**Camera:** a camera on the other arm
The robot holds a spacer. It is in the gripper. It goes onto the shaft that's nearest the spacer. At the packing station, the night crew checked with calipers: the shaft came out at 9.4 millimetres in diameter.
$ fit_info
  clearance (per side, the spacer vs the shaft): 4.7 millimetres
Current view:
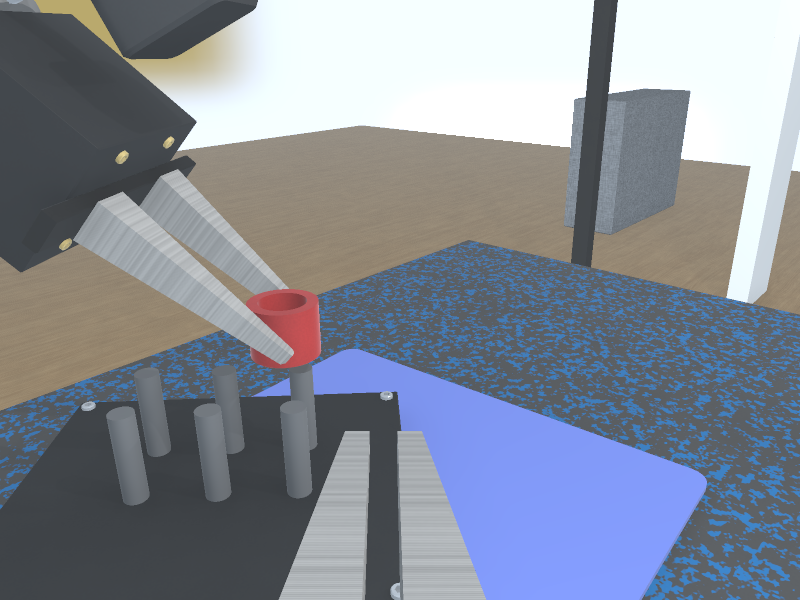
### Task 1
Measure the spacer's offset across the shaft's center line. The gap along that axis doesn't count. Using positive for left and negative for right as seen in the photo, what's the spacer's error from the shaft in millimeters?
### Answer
+5.1 mm
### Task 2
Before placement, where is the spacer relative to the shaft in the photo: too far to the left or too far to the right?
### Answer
It's too far to the left.
